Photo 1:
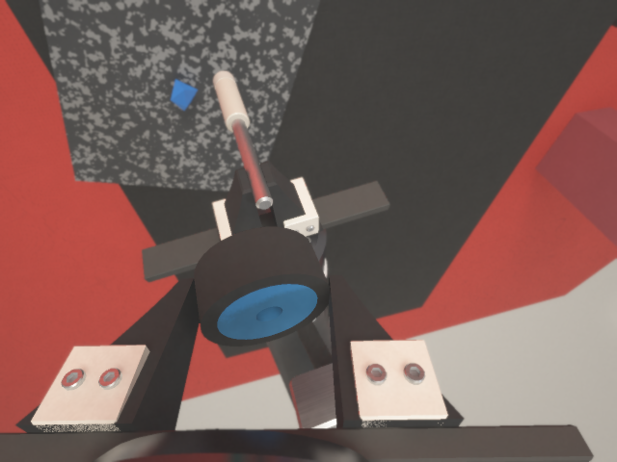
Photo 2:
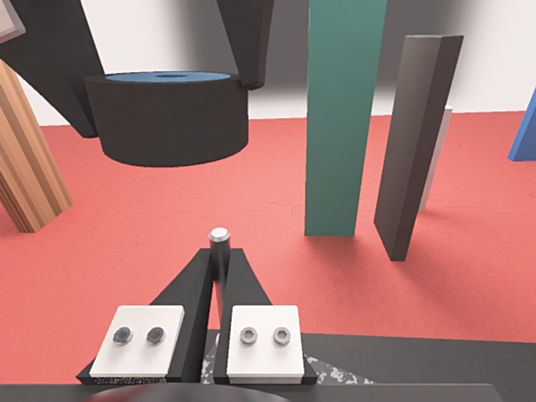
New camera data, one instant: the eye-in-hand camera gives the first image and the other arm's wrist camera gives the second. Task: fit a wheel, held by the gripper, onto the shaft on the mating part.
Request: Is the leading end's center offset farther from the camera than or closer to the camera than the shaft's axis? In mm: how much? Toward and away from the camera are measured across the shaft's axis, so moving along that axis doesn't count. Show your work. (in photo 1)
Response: Photo 1: leading end at (256, 266), shaft at (265, 205)
Photo 2: leading end at (180, 143), shaft at (219, 232)
Let g be the gap along the axis, d the offset away from photo 1's camera, and s the offset to the right in photo 1
s ≈ -9.5 mm
In photo 1 it looks 18.6 mm out along the axis: 0.74 g + 0.67 d + 0.03 s = 18.6
In photo 2 it looks 26.8 mm out along the axis: 0.8 g - 0.59 d - 0.12 s = 26.8
Solving: g = 29.1 mm, d = -4.0 mm
=> Closer, 4.0 mm

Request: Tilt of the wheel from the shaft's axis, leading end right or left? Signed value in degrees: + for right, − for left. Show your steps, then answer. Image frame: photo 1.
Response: Leading end at (256, 266)
10 mm back along its center line: (263, 291)
If it were straight, that would be at (263, 292)
The difference has a component of 0.3 px right
At about 3.2 px/mm, that's 0.3 / 3.2 = 0.1 mm
Its rear end leans asin(0.1 / 10) = 1° that way, so its leading end points left
=> -1
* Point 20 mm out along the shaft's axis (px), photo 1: (278, 243)
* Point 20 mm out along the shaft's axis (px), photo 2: (213, 178)
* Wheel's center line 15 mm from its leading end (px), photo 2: (173, 88)
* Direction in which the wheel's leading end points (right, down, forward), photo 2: [-0.01, 0.88, 0.47]
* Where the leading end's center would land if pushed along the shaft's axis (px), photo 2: (193, 224)
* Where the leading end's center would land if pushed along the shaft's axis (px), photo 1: (239, 205)
